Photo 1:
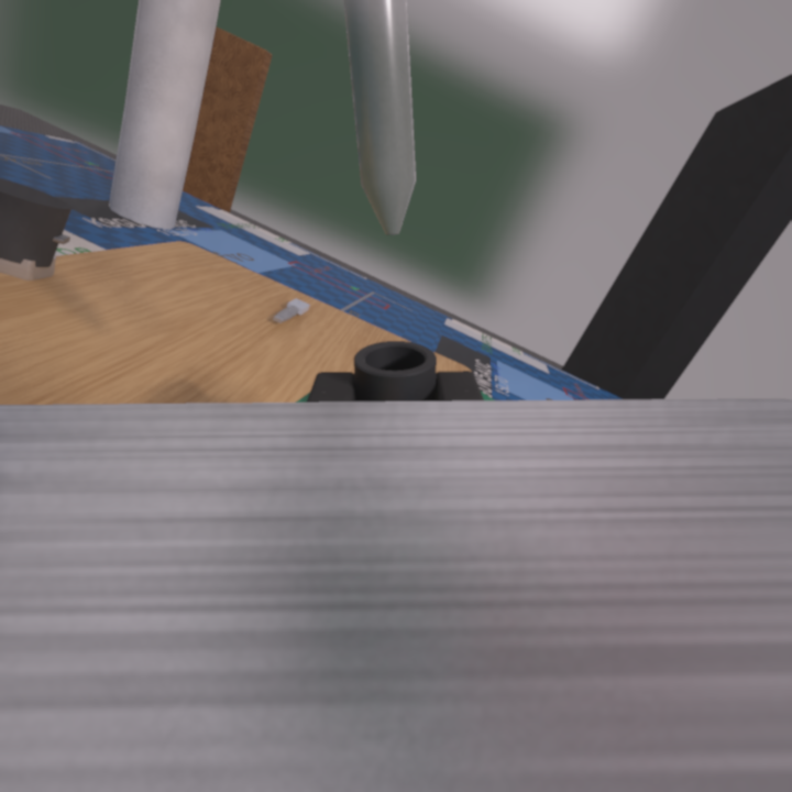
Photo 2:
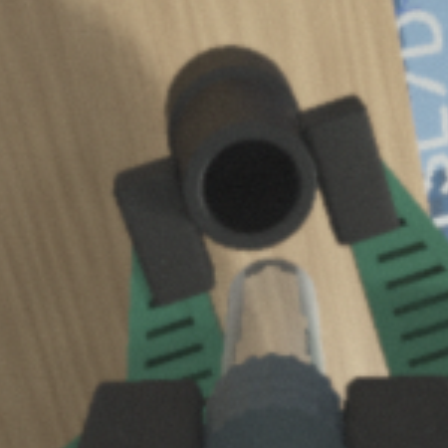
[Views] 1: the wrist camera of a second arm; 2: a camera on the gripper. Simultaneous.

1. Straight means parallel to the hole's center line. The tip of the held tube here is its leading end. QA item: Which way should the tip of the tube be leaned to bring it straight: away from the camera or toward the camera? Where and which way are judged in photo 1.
The tip should be leaned 6° away from the camera.
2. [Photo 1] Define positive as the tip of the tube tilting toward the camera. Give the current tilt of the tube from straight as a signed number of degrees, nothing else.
6
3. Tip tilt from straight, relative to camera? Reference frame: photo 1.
6° toward the camera.
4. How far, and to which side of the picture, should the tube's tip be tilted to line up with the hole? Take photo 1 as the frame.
4° to the left
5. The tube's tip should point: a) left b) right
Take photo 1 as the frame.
a
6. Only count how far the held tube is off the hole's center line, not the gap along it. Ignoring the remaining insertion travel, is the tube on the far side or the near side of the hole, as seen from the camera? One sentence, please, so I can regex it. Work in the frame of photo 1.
It is on the near side.
